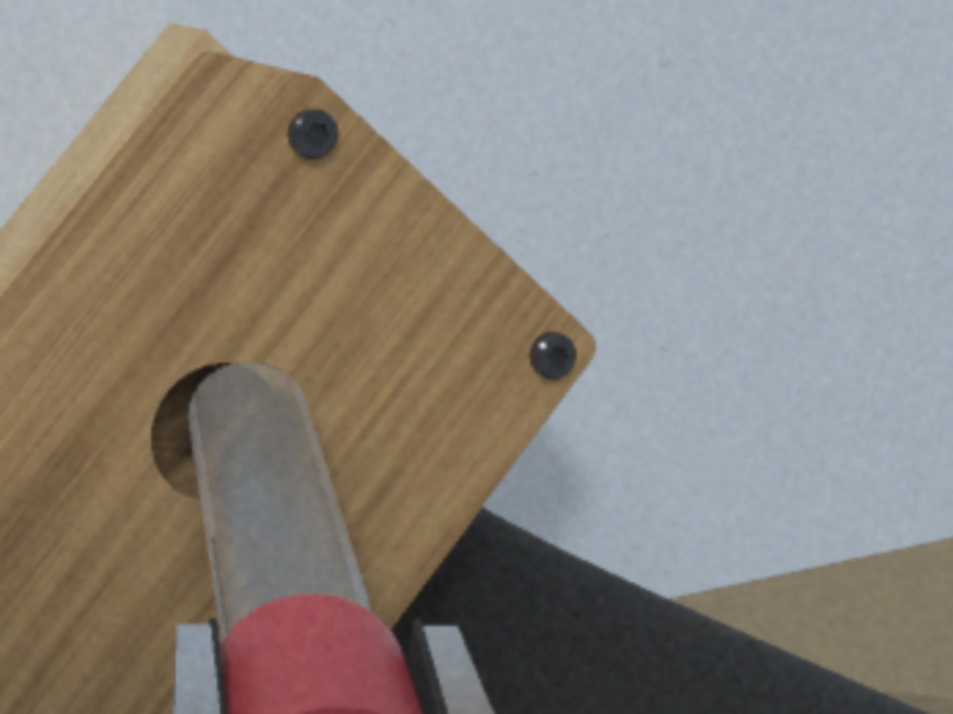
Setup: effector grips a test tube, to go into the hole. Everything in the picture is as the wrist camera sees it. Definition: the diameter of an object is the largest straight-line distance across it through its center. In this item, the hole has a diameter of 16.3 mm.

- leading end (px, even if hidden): x=247, y=411
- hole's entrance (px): x=217, y=431
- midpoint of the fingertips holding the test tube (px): x=307, y=688
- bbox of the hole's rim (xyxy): [150, 362, 281, 500]
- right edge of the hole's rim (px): x=281, y=424
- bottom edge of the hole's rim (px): x=216, y=500
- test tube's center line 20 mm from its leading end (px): x=269, y=510
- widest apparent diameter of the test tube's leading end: 107 px
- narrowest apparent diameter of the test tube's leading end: 96 px
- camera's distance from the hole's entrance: 17.8 cm
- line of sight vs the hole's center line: 30°
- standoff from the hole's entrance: 0.3 cm
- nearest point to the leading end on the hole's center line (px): x=228, y=442
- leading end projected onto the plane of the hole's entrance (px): x=235, y=402
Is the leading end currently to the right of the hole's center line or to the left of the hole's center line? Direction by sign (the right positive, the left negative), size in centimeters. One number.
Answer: 0.2
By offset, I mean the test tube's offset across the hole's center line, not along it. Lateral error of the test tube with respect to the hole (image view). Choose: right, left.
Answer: Right
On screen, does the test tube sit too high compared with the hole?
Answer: Yes
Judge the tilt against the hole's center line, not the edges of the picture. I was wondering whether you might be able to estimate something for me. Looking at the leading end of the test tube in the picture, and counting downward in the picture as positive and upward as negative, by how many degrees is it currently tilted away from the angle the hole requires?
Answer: -10°
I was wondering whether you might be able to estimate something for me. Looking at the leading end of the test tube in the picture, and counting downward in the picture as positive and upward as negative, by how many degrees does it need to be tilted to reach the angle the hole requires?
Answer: +10°
